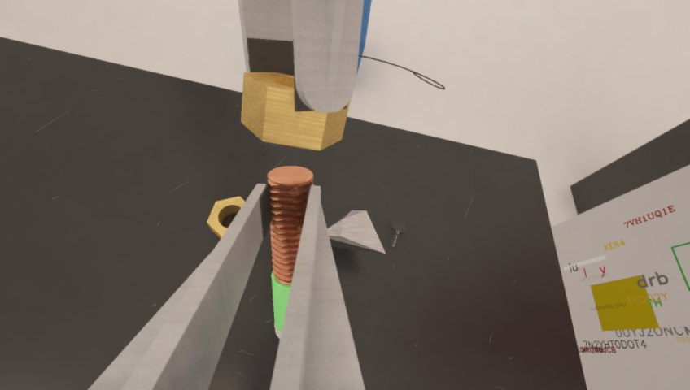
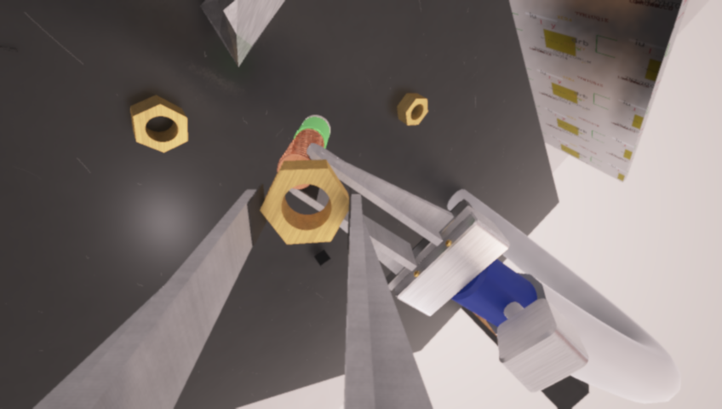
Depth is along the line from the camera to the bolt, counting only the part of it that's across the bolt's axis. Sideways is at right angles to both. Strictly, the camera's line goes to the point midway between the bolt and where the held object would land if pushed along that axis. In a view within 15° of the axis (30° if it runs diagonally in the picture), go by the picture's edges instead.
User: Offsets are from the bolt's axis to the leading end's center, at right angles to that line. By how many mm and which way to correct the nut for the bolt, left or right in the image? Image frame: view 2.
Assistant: 11 mm left
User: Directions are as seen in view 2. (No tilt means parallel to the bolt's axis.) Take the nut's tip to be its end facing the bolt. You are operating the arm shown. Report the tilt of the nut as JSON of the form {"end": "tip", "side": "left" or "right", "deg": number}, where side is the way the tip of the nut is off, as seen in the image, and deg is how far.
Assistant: {"end": "tip", "side": "left", "deg": 4}
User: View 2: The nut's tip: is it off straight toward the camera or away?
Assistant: Away, by 9°.
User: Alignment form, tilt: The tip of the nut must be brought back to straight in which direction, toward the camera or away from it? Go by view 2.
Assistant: The tip must be brought back 9° toward the camera.
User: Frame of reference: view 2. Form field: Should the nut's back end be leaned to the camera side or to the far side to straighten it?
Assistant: The back end should be leaned 9° to the far side.
